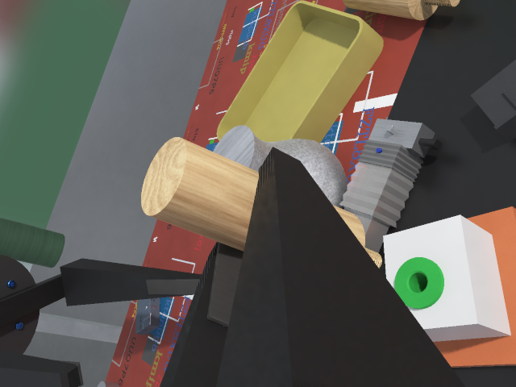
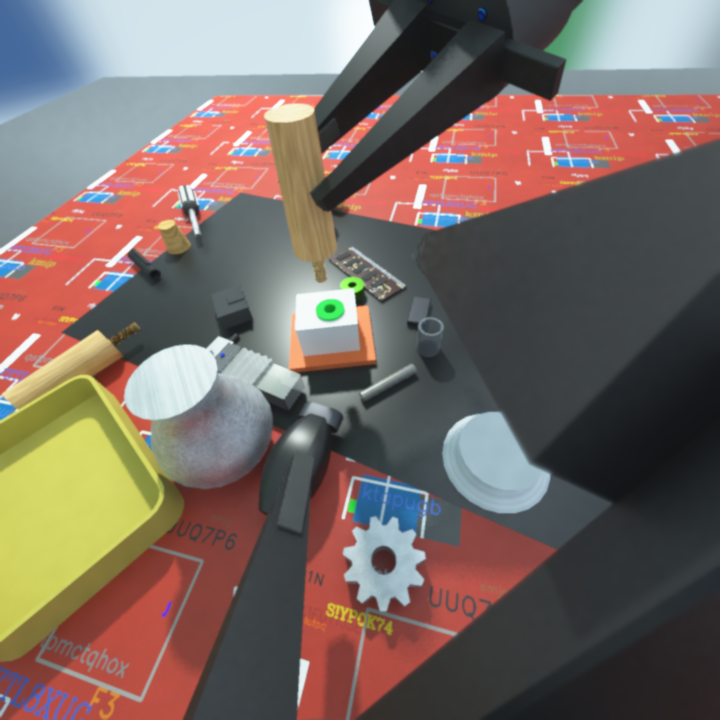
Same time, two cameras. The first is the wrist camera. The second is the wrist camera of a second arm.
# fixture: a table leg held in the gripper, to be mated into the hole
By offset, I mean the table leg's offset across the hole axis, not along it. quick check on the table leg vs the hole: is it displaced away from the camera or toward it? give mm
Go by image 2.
toward the camera, 1 mm

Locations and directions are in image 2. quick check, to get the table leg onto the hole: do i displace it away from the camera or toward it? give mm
away from the camera, 1 mm

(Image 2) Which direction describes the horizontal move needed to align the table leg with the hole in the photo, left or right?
Right

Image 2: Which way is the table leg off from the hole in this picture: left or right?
left

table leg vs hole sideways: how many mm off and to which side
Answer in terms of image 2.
2 mm, left
